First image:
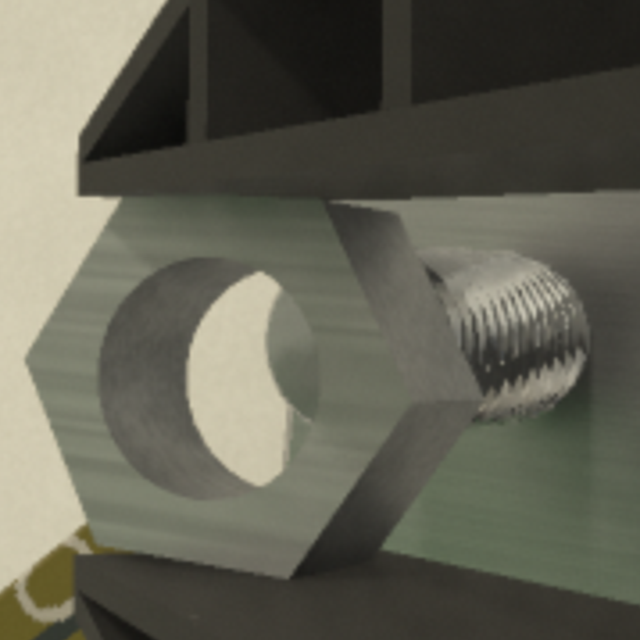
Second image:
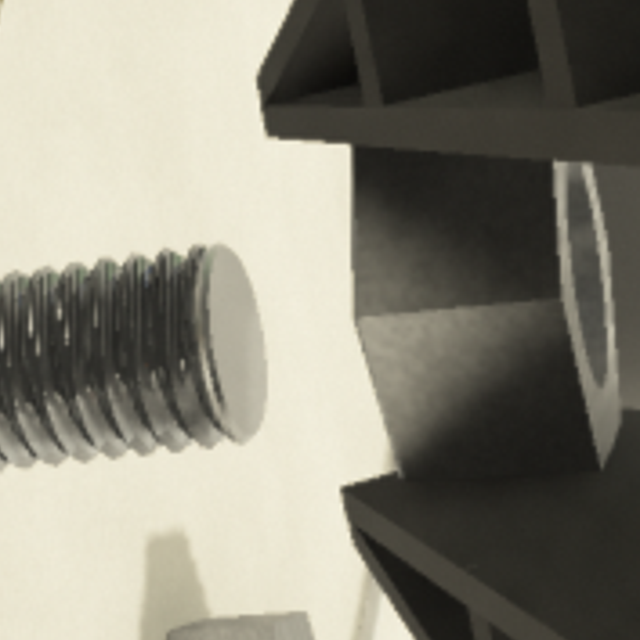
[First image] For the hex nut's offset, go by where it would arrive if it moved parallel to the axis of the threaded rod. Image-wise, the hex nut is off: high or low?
Low
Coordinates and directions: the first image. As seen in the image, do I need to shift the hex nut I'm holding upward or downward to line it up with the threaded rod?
upward
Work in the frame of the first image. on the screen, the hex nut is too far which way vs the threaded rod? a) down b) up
a
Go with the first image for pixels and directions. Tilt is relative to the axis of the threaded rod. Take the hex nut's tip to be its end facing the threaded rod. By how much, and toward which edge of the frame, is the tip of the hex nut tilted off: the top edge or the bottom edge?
2° toward the bottom edge
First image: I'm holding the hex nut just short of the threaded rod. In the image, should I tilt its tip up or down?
Up
